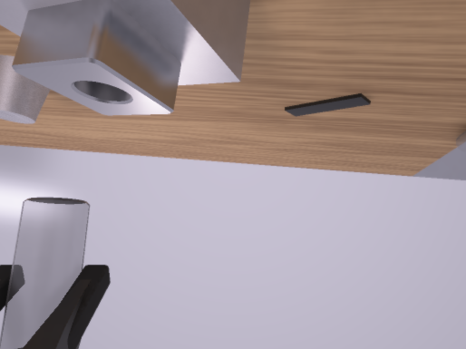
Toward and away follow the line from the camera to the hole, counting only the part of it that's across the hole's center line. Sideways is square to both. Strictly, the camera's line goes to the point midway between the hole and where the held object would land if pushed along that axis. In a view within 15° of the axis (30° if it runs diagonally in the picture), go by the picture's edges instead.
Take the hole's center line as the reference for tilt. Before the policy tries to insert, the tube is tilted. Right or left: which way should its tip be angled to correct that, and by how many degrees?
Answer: Right, 5 degrees
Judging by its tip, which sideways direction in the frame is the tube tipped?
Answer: Left
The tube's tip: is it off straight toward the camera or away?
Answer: Away, by 5°.
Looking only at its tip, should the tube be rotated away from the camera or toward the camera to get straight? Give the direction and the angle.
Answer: Toward the camera, 5°
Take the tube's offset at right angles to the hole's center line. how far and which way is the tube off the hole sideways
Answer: 7 mm left
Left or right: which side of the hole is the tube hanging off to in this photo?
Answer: left
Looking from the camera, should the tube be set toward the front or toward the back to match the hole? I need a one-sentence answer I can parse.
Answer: It should be set toward the back.
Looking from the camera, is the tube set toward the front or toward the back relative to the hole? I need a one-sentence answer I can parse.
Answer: It is set toward the front.
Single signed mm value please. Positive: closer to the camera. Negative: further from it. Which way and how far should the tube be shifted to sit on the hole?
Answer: -6
